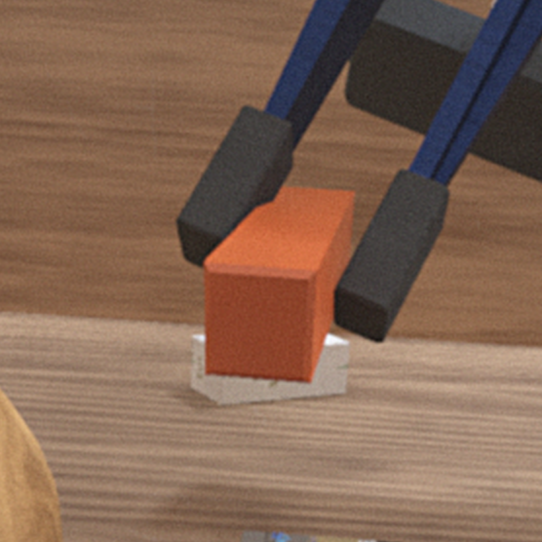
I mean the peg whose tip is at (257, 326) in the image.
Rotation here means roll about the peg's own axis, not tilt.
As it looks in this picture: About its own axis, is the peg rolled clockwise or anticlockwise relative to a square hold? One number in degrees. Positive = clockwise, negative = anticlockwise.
-15.0
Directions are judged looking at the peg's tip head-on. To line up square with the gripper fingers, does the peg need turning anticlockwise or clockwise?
clockwise
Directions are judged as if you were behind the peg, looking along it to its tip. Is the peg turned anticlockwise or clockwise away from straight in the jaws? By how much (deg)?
clockwise, 15.0°
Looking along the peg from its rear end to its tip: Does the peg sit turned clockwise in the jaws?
yes
